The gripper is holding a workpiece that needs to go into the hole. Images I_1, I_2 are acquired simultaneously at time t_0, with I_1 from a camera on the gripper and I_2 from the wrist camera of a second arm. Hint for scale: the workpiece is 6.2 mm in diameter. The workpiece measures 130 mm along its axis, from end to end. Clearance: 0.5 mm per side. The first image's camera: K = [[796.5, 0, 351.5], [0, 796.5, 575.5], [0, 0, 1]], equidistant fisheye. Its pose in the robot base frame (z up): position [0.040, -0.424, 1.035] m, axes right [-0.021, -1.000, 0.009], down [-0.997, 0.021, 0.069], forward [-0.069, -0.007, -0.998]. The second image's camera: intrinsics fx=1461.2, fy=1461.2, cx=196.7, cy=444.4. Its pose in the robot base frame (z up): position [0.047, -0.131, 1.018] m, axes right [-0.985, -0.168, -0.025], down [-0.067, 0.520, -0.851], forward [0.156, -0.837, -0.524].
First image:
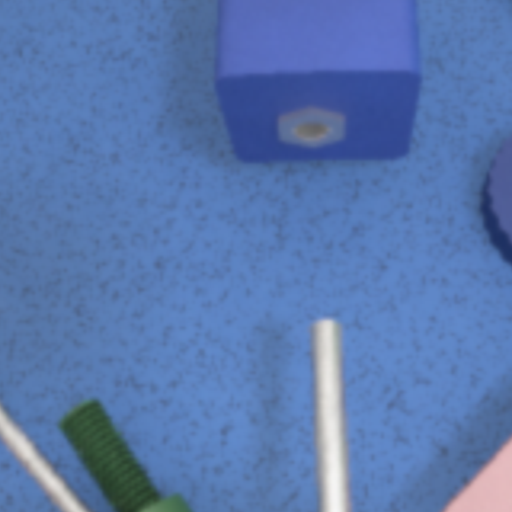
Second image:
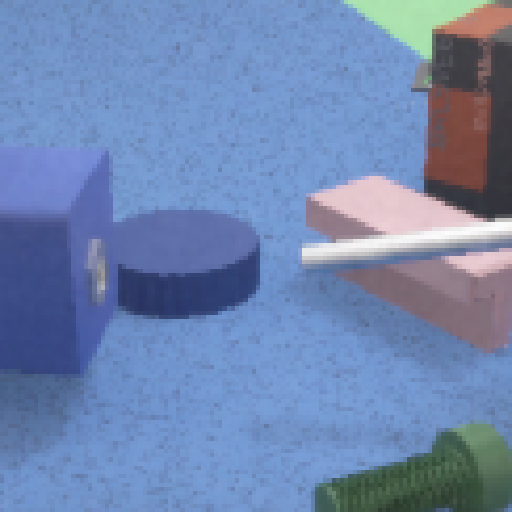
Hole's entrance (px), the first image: (311, 131)
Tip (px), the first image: (325, 327)
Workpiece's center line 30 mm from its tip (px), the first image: (332, 478)
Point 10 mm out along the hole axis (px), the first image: (312, 172)
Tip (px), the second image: (304, 261)
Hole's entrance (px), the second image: (100, 273)
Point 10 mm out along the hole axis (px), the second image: (145, 275)
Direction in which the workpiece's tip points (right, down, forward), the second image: [-0.97, 0.10, 0.22]
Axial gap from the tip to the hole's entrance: 45 mm
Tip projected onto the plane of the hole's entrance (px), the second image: (102, 251)
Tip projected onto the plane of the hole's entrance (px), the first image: (322, 121)
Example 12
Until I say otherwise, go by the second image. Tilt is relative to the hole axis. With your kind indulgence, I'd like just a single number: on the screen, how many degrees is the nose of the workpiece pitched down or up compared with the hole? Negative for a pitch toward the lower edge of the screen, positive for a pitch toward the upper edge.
-10°
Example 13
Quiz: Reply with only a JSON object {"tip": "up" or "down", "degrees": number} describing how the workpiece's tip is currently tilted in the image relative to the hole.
{"tip": "down", "degrees": 10}
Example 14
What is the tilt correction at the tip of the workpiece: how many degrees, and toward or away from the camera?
3° toward the camera
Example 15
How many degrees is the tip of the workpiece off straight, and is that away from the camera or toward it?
3°, away from the camera
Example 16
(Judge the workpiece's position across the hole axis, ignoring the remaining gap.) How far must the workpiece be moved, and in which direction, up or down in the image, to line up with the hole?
5 mm down
